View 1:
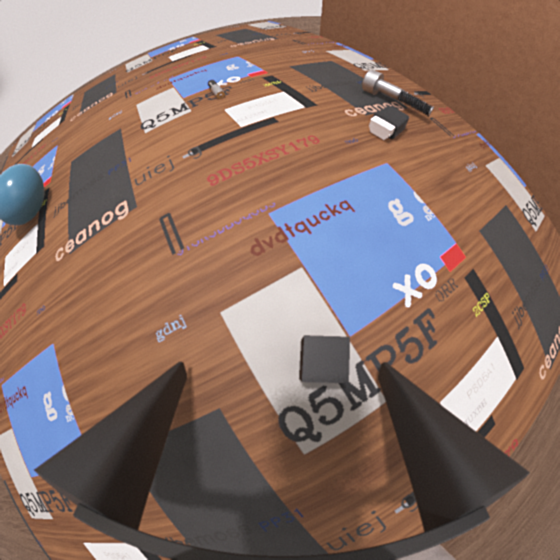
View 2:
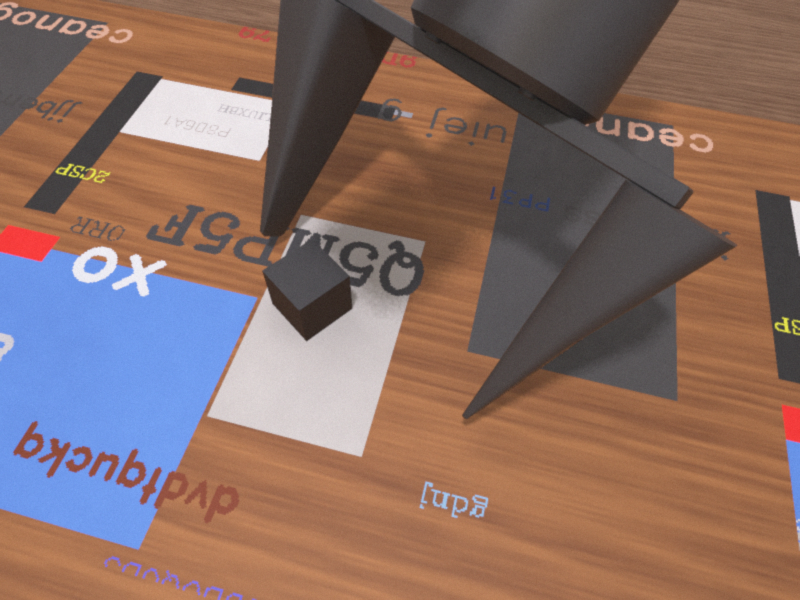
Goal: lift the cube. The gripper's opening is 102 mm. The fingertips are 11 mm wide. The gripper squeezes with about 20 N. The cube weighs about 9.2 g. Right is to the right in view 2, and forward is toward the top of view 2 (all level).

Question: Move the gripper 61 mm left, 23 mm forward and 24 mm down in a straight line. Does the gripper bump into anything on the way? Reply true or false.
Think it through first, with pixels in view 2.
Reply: Path of the gripper's tip: (361, 316) to (218, 297)
Height above the table: 8 mm to -16 mm
After 16 mm, a finger hits the table at (253, 230).
Answer: true
